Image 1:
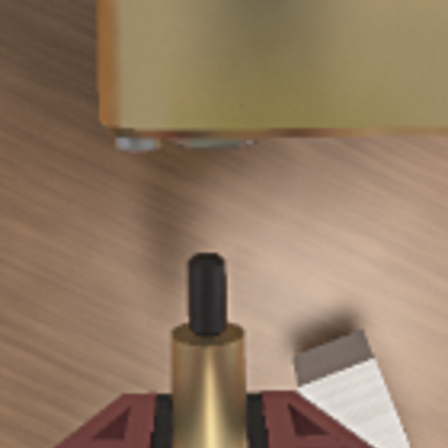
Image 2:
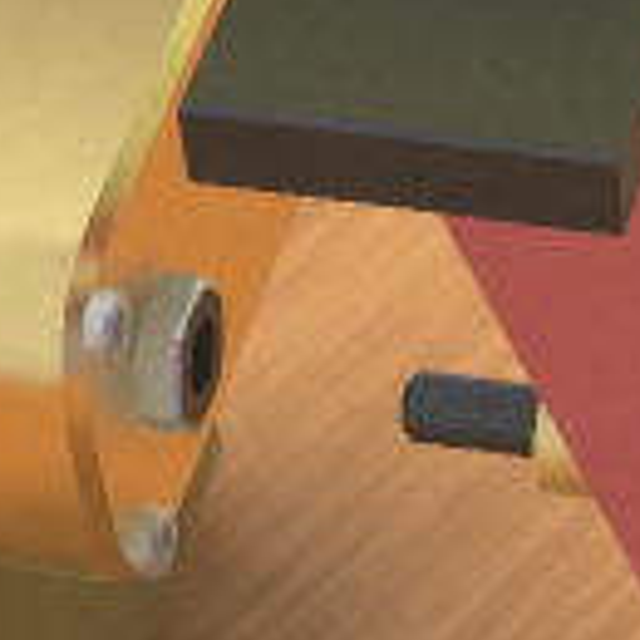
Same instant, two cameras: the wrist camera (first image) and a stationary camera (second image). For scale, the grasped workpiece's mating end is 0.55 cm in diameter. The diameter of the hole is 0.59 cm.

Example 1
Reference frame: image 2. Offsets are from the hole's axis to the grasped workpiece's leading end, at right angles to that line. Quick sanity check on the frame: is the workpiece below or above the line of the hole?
Below
